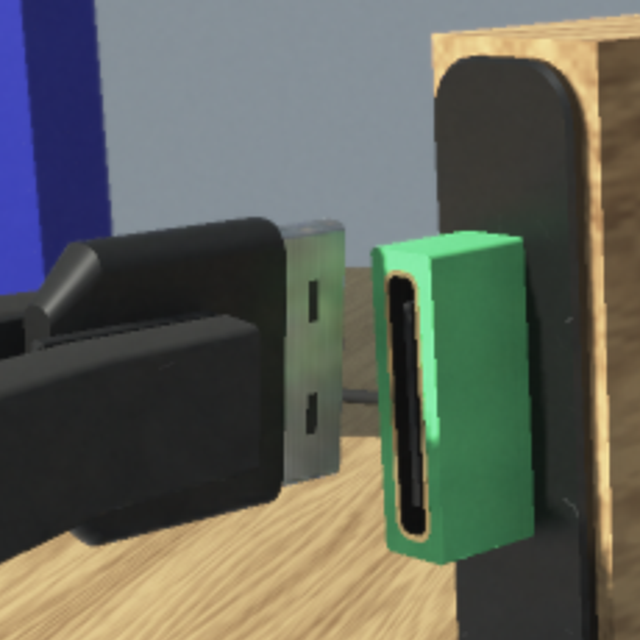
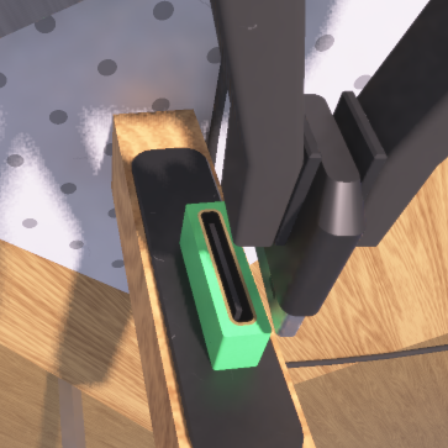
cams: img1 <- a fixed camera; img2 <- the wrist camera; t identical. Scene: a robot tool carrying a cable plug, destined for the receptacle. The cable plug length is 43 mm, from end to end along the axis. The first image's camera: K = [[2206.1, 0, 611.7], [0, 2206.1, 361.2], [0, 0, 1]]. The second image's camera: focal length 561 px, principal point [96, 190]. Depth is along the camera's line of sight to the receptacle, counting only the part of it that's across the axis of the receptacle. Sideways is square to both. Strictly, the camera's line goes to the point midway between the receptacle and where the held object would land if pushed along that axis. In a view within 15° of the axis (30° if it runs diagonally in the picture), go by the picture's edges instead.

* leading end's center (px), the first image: [333, 347]
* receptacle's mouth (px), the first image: [407, 407]
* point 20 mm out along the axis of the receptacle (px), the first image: [284, 438]
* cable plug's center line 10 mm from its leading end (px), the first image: [270, 360]
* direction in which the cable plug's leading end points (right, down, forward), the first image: [0.70, -0.16, 0.70]
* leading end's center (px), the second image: [269, 272]
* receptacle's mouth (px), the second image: [225, 262]
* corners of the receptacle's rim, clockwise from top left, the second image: [199, 212], [217, 210], [255, 321], [233, 323]
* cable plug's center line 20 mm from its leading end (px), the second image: [292, 217]
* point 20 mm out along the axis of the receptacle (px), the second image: [239, 209]
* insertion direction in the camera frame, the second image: [0.00, 0.69, 0.72]
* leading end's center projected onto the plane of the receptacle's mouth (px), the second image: [264, 285]
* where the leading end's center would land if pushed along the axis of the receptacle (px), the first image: [365, 340]
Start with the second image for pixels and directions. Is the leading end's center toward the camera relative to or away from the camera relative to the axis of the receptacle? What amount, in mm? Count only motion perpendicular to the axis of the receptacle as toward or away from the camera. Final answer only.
2.9 mm toward
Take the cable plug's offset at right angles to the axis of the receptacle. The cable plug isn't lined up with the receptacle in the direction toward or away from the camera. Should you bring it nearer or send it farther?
Farther
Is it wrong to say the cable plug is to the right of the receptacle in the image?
No
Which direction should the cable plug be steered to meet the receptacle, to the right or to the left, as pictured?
It should be steered to the left.
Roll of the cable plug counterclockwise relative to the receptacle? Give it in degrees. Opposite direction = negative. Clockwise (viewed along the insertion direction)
-6
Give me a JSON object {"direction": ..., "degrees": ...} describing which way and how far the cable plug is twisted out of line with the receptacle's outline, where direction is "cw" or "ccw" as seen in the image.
{"direction": "cw", "degrees": 6}
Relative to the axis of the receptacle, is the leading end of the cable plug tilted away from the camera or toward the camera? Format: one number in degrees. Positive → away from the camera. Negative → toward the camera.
+1
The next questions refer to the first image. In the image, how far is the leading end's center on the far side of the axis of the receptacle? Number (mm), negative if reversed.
+5.3
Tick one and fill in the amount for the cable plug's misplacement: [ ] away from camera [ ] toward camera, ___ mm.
Away from camera, 5.3 mm
